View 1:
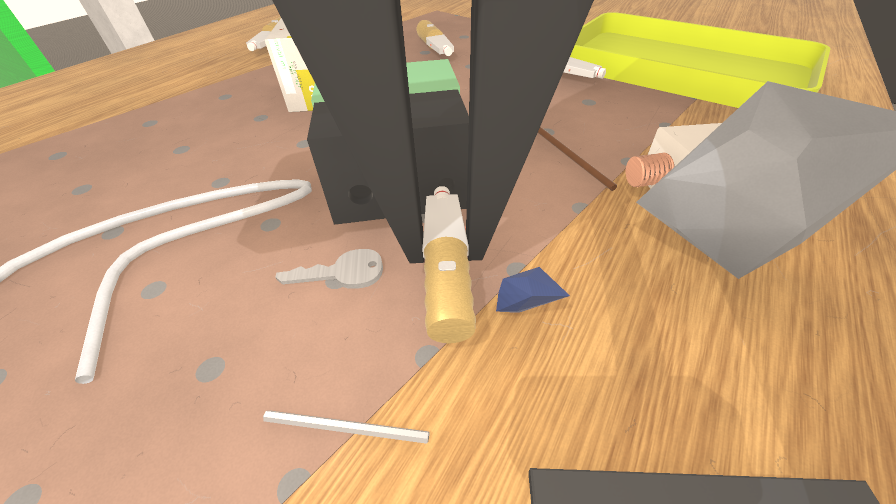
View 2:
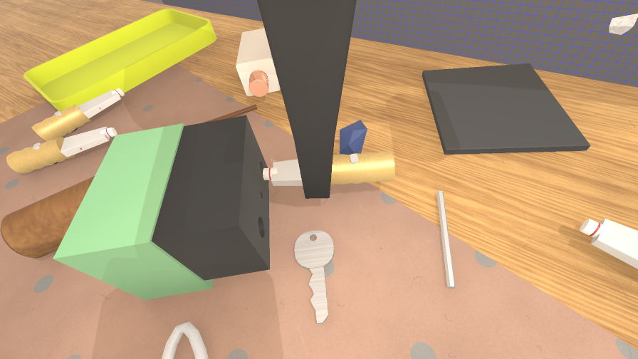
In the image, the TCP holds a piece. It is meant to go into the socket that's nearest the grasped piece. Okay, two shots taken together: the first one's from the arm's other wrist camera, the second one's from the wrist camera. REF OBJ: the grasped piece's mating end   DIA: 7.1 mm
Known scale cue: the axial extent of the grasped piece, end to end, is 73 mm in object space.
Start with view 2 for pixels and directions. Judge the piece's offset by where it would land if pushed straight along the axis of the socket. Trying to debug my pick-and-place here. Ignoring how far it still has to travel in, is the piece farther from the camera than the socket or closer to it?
Farther

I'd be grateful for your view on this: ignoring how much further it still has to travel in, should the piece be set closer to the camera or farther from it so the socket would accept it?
closer

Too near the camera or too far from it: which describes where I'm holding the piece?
Too far from it.

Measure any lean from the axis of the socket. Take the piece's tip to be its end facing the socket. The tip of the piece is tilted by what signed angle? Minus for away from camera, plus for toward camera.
-2°

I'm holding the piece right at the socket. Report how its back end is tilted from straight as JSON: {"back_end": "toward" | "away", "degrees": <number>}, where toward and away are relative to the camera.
{"back_end": "toward", "degrees": 2}

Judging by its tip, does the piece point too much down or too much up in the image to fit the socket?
up

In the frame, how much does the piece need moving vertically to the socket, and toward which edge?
4.0 mm, toward the top edge
